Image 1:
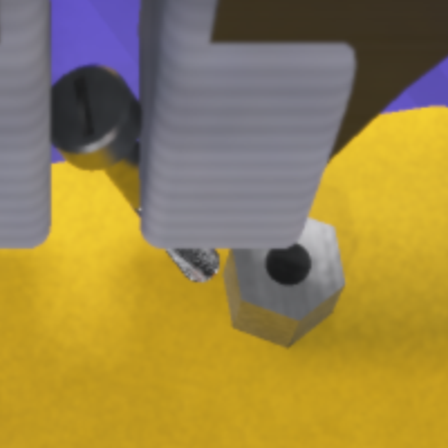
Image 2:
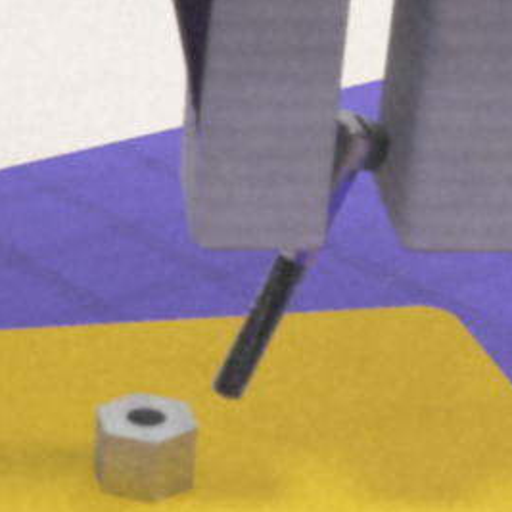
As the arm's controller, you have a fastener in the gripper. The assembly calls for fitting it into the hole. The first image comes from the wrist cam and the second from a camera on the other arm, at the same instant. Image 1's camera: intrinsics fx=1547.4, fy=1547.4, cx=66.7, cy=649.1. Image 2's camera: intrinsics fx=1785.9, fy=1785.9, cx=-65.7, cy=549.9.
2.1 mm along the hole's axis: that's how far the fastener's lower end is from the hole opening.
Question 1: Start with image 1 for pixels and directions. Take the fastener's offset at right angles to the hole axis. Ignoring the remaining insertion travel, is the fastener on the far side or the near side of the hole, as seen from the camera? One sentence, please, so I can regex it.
It is on the near side.
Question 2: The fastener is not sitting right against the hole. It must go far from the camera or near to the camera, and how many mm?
Far from the camera, by 3 mm.
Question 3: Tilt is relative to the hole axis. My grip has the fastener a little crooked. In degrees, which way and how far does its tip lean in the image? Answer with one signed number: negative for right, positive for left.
-20°
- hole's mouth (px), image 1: [288, 263]
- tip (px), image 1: [201, 264]
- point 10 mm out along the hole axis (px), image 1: [308, 208]
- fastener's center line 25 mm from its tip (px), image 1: [88, 113]
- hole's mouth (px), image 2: [146, 417]
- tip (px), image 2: [225, 391]
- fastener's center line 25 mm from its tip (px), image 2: [358, 134]
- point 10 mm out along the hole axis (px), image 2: [152, 313]
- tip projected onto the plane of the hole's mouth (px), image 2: [223, 413]
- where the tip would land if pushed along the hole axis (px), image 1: [199, 275]
